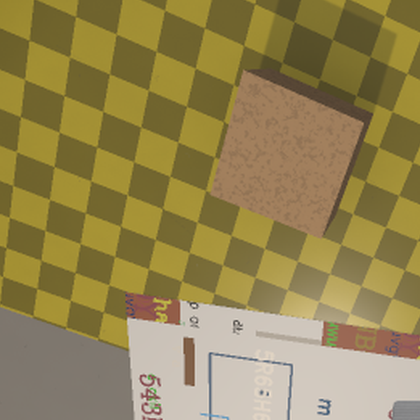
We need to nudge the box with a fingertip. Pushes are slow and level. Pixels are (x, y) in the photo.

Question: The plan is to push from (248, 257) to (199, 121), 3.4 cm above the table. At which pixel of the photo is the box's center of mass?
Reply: (295, 152)

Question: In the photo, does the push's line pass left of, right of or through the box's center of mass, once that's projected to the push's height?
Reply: Left of it

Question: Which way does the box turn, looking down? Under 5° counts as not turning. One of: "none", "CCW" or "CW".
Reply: CW
